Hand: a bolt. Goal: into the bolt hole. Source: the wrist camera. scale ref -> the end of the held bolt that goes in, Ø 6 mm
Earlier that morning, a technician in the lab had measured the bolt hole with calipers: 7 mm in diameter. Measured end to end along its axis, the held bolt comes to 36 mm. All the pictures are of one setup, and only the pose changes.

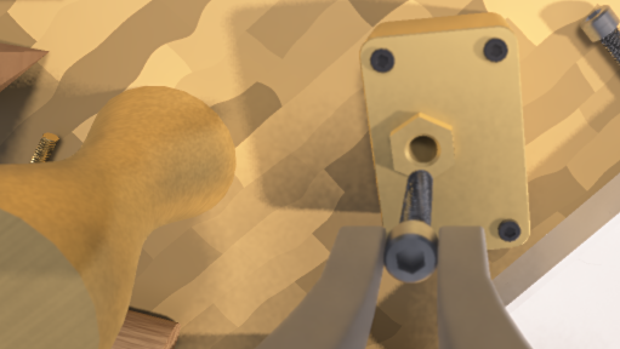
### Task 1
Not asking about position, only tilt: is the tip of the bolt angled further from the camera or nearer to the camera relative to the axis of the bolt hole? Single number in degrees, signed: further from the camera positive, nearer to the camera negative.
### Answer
1
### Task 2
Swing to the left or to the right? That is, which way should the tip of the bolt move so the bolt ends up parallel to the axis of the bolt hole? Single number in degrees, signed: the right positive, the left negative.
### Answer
0
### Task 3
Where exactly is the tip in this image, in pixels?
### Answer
(420, 181)

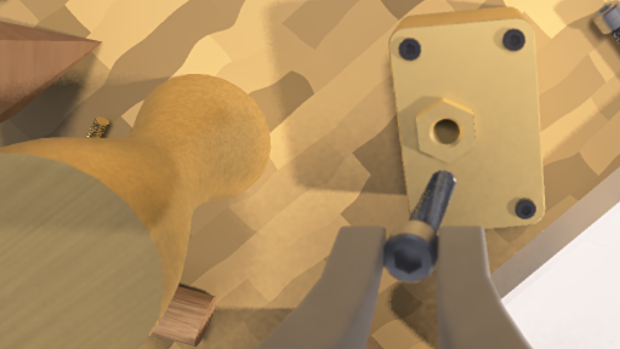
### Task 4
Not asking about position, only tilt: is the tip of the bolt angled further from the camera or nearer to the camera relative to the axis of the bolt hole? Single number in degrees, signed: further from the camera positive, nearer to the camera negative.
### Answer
1
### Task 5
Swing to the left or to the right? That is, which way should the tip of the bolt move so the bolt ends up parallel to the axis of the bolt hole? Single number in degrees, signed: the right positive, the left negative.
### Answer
-8
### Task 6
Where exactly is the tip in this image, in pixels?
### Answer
(443, 181)

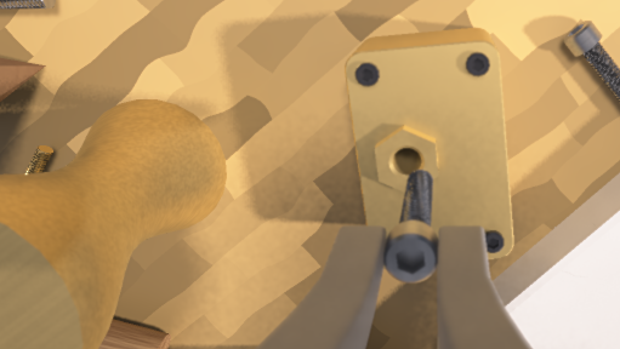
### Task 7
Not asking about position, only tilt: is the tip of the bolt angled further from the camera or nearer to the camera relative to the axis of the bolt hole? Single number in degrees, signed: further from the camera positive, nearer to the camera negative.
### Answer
0
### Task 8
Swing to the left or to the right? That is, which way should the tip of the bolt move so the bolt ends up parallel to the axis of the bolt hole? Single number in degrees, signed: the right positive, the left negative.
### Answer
0
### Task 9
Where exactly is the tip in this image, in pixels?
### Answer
(420, 181)

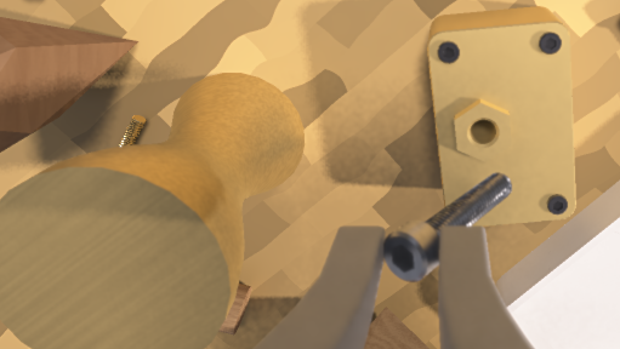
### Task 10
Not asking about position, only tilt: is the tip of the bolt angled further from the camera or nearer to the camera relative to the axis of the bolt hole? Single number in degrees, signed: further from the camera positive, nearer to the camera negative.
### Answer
8
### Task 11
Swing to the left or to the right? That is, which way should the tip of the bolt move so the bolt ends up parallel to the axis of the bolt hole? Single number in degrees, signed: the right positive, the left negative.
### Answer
-31
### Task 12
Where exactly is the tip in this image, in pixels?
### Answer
(500, 184)

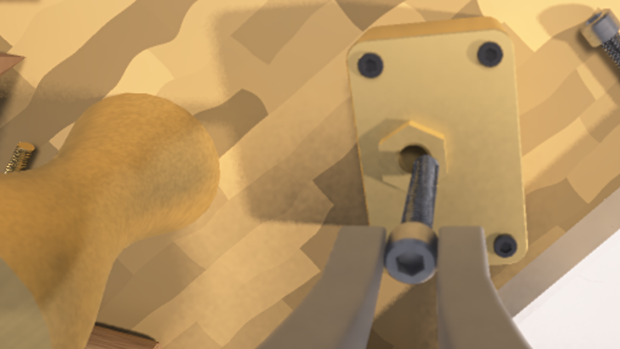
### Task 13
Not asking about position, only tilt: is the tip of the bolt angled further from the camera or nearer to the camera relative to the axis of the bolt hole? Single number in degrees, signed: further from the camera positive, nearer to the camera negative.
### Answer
-7
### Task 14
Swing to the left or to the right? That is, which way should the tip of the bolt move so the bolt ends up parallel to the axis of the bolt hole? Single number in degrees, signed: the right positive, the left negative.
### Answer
-1
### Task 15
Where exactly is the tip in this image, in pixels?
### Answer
(426, 166)

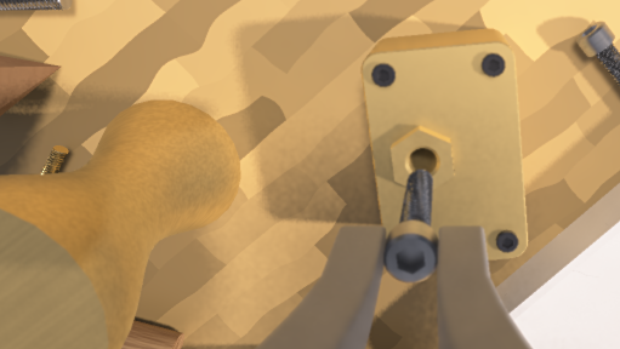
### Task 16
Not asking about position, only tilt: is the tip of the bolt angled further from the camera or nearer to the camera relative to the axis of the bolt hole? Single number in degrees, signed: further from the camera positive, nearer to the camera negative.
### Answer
0
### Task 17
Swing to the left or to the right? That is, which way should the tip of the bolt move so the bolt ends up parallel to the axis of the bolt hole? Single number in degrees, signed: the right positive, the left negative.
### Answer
0
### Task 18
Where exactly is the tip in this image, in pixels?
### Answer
(420, 181)

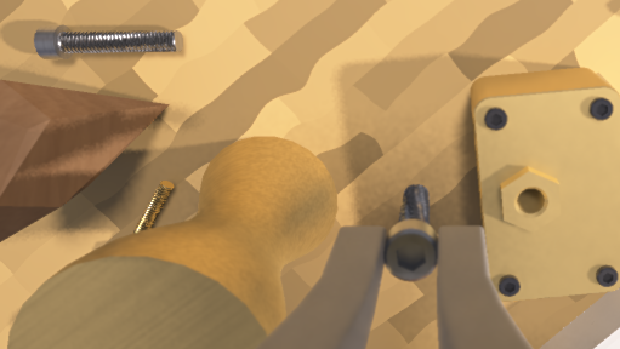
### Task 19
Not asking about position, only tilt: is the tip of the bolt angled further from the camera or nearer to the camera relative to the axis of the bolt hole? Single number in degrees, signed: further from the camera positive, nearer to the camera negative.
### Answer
6
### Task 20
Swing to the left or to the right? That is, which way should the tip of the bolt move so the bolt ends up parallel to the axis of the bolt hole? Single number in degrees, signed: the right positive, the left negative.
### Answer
2
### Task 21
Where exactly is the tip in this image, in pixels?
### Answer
(416, 196)

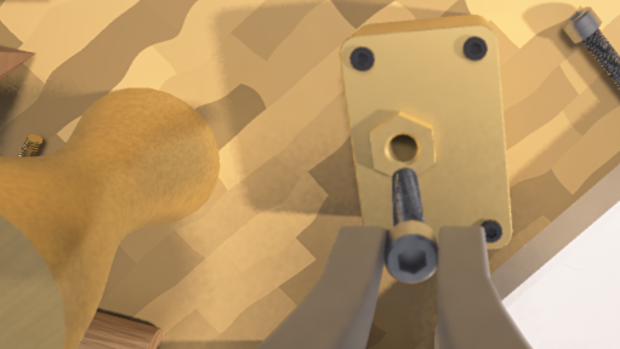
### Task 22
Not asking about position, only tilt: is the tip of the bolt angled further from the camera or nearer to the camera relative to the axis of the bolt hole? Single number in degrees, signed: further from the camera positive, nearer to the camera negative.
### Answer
0
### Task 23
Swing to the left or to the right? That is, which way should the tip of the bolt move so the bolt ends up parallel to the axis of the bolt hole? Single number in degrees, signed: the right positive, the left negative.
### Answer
6
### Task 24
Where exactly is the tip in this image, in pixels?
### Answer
(404, 179)
